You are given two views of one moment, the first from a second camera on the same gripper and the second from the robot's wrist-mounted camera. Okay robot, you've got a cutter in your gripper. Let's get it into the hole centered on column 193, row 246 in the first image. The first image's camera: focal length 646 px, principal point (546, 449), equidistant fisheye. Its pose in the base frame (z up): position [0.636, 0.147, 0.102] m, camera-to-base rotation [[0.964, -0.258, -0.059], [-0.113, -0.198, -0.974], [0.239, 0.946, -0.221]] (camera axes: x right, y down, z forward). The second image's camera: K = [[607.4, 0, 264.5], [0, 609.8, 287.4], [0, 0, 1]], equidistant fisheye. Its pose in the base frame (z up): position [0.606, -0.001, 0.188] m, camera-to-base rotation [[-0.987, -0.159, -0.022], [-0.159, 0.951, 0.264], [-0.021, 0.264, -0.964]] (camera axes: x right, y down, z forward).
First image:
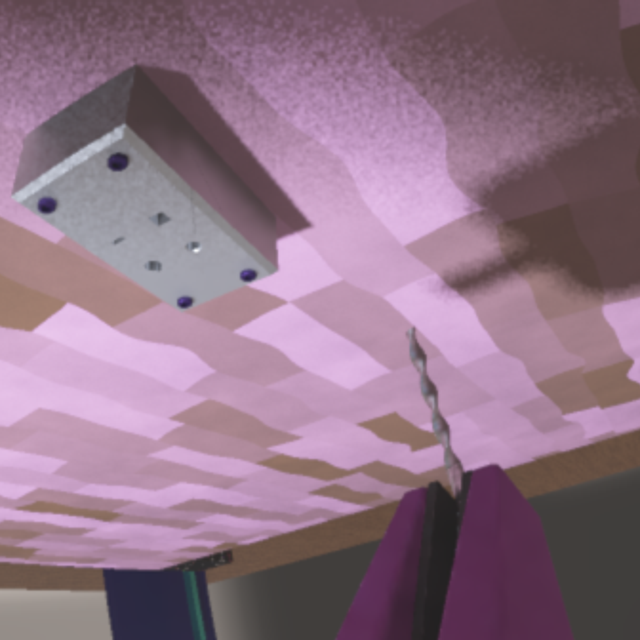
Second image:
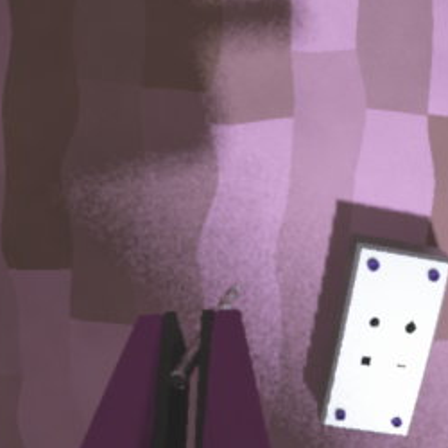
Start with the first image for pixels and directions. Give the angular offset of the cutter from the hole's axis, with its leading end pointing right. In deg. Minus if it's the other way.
-5
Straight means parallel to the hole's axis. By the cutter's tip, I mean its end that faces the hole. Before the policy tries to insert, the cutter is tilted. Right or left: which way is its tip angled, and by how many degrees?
Left, 5 degrees
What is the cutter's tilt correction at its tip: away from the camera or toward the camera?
The tip needs 5° toward the camera.
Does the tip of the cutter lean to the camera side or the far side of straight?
It leans to the far side, by 5°.
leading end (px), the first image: (410, 331)
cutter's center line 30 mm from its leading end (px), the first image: (456, 474)
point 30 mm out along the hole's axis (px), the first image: (196, 374)
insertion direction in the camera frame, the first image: [-0.24, -0.95, 0.22]
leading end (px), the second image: (236, 287)
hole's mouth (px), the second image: (374, 322)
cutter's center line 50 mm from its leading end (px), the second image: (180, 375)
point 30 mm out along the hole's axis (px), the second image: (392, 360)
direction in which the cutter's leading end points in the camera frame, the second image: [0.14, -0.29, 0.95]
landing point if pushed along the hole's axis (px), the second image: (243, 259)
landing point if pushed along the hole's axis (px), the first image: (389, 208)
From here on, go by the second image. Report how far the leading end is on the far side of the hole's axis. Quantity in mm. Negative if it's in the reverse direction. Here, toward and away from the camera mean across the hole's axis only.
-26
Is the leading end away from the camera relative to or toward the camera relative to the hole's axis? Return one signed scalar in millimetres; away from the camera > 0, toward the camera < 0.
-26
